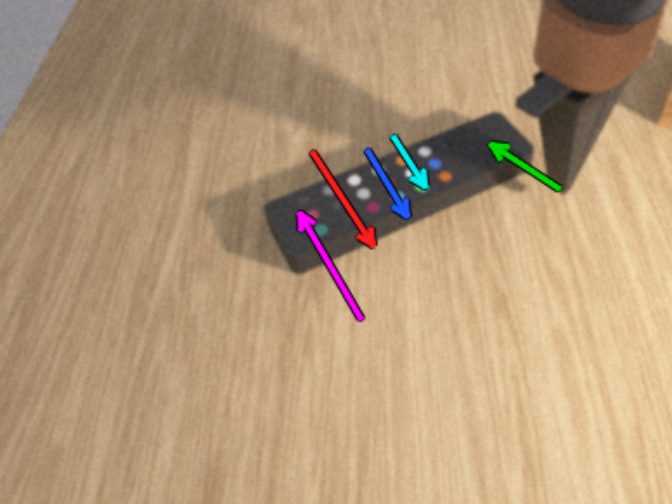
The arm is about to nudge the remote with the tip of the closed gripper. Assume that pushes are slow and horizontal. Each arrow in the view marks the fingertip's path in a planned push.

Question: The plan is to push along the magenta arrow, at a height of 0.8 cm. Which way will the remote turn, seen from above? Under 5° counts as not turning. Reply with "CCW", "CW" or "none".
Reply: CW
